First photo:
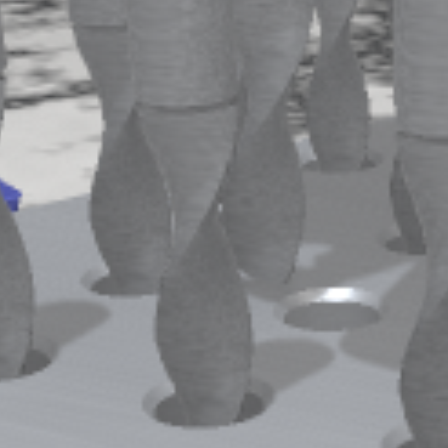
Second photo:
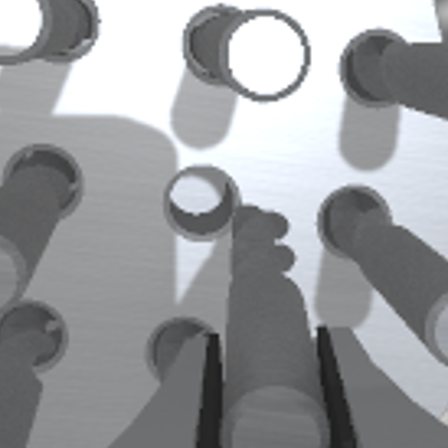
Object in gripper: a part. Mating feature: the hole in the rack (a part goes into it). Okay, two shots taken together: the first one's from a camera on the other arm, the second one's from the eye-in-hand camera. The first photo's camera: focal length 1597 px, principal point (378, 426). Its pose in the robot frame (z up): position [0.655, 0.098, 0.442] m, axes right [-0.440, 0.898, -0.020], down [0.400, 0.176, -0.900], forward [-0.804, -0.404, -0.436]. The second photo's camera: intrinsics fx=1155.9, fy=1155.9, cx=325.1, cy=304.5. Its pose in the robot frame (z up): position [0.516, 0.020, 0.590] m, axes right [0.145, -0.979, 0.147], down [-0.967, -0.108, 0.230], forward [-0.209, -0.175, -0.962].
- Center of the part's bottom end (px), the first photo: (261, 270)
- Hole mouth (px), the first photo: (331, 308)
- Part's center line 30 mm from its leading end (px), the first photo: (269, 45)
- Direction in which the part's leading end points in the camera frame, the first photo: [-0.06, 0.90, 0.43]
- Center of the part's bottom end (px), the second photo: (260, 222)
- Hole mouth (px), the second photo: (202, 203)
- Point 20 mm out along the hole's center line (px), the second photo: (207, 220)
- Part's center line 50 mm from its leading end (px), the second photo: (264, 284)
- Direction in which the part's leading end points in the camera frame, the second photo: [-0.07, -0.26, 0.96]
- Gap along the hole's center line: 0.30 cm
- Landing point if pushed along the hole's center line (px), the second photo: (258, 220)
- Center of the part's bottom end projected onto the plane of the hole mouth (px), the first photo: (262, 291)
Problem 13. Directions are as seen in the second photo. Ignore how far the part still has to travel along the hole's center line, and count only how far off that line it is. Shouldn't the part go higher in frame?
Yes
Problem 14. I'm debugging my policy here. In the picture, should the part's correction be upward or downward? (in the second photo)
Upward
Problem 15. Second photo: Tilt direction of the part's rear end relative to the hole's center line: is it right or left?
Left
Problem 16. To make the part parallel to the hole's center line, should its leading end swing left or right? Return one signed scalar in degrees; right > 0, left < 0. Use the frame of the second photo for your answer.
-5
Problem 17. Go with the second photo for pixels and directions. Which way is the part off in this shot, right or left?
It's off to the right.
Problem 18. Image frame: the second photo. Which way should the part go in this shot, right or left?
It should go left.
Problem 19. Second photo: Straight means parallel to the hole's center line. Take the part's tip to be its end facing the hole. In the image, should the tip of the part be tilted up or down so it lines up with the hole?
down
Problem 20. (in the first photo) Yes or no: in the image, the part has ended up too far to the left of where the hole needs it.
Yes
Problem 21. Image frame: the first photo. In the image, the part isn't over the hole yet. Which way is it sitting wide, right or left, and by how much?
Left, 9.0 mm
